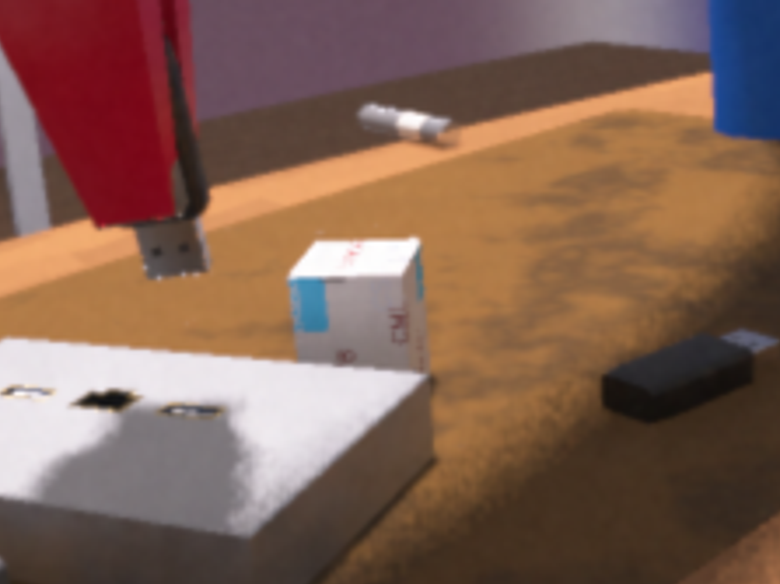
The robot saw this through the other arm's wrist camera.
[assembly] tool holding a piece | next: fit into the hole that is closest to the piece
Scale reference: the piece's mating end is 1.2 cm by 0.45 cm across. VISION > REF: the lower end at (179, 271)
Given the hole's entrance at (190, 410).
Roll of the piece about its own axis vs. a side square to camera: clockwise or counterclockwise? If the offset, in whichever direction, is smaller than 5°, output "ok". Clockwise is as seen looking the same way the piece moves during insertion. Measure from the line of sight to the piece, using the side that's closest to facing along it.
Clockwise

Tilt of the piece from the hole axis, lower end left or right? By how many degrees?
Right, 7°

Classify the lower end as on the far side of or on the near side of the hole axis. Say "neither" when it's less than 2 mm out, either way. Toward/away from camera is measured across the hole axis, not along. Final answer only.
Near side

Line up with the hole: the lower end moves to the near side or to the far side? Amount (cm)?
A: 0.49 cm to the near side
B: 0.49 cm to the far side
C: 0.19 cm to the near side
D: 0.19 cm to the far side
B

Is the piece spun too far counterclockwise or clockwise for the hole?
Counterclockwise

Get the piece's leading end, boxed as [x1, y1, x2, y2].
[147, 262, 212, 281]

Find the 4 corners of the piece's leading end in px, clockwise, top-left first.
(151, 270), (212, 262), (208, 272), (147, 281)

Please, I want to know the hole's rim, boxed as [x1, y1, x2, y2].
[157, 403, 223, 418]

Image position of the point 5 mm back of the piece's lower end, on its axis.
(173, 248)

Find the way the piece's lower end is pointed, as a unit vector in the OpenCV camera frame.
[0.18, 0.86, 0.48]

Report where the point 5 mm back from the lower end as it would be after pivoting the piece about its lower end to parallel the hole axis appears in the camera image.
(176, 246)

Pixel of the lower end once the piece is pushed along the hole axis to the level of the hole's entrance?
(200, 418)
